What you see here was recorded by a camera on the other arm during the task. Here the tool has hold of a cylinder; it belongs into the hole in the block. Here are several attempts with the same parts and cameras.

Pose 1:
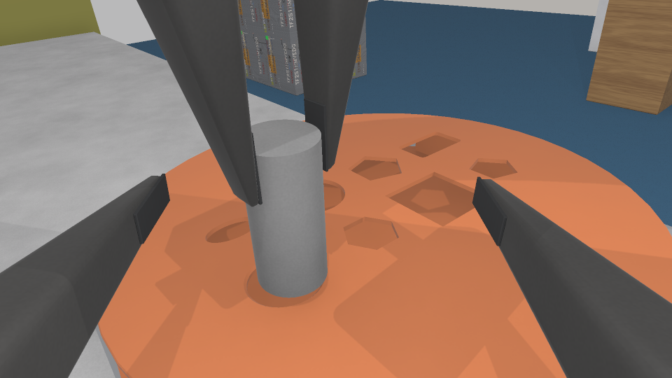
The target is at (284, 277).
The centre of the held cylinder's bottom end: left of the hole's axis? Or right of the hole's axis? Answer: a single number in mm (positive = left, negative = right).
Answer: -3.2
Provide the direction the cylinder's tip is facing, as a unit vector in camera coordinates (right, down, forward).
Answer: [0.02, 0.84, 0.54]
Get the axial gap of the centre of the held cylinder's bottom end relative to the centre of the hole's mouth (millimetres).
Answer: 6.1

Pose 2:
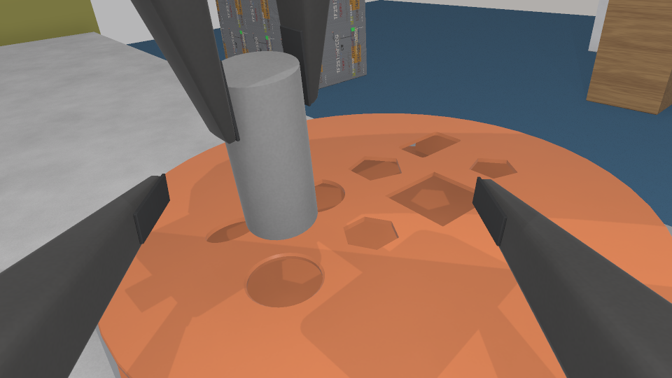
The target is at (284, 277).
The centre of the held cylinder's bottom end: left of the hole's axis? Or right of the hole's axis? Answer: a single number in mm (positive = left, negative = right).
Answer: -2.2
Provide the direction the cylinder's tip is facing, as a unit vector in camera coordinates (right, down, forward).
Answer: [0.07, 0.79, 0.61]
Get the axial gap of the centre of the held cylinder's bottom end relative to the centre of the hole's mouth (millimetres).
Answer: 25.9

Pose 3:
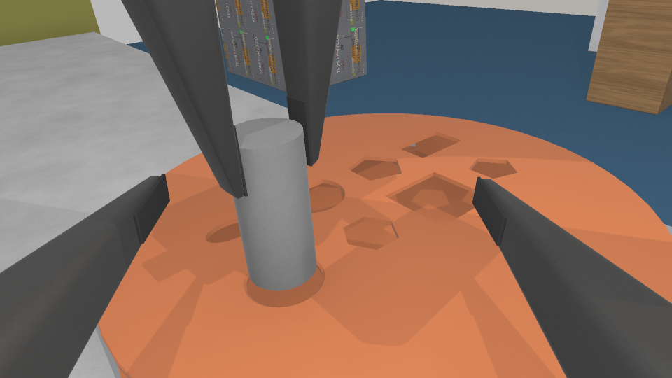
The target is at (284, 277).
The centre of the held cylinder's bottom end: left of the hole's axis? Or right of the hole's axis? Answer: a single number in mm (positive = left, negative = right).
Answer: 0.0
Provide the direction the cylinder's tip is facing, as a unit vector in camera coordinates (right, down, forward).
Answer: [0.06, 0.87, 0.49]
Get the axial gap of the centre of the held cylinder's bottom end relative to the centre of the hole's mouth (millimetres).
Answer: 5.0

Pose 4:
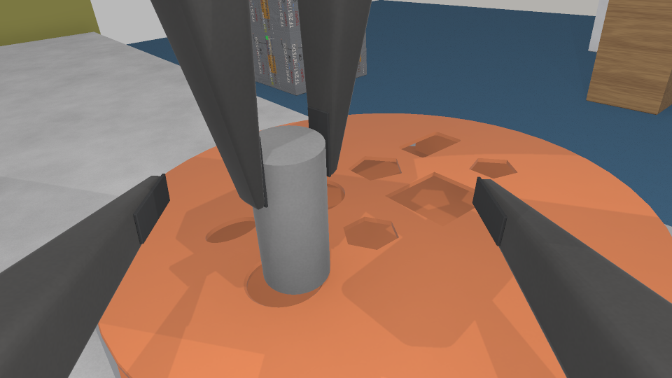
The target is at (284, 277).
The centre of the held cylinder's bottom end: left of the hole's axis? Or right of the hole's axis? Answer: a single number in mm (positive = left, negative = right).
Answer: -4.8
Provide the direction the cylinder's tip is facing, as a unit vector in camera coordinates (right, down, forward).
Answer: [0.02, 0.82, 0.57]
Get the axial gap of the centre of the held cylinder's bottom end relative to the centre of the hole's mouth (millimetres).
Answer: 2.3

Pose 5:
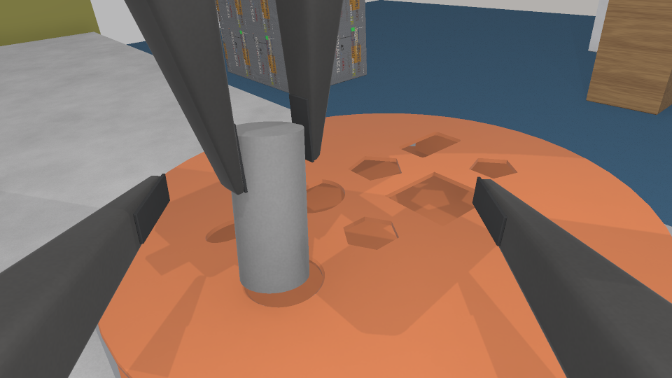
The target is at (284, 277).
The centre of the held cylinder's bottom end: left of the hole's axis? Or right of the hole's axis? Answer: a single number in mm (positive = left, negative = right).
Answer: +3.1
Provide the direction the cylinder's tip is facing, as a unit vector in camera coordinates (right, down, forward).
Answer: [0.01, 0.94, 0.33]
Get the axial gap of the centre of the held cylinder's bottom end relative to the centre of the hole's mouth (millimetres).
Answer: 4.7

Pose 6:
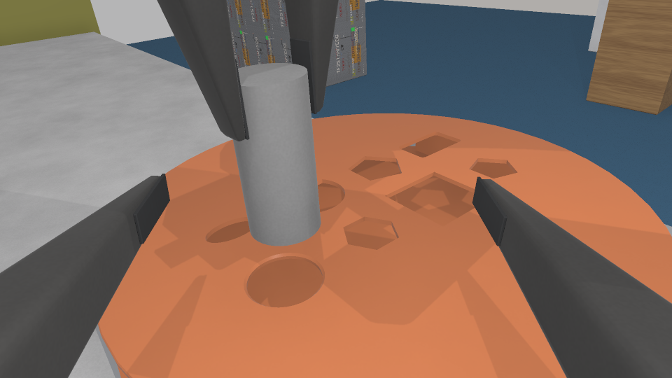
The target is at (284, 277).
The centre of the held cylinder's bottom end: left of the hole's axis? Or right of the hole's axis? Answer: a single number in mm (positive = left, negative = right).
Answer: -3.0
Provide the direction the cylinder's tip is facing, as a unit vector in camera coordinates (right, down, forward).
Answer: [0.06, 0.87, 0.49]
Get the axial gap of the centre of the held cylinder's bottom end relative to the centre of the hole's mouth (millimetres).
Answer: 21.8

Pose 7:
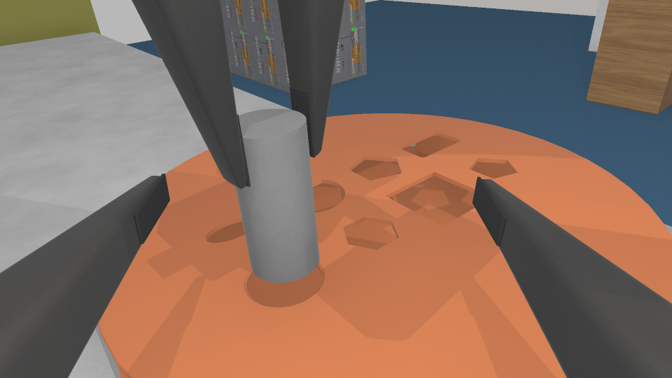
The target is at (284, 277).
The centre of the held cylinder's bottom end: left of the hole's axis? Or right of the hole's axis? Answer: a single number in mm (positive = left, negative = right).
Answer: -1.3
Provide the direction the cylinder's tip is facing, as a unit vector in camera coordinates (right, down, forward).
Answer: [0.06, 0.87, 0.49]
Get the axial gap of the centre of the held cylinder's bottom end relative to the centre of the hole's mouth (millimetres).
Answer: 7.7

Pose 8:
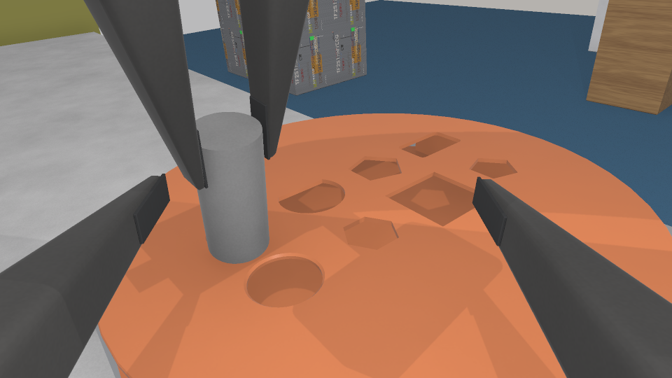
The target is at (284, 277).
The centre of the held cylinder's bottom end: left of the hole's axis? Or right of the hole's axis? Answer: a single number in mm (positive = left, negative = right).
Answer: +14.3
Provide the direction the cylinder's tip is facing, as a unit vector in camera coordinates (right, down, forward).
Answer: [-0.05, 0.78, 0.63]
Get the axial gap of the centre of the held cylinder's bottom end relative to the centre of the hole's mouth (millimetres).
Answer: 2.5
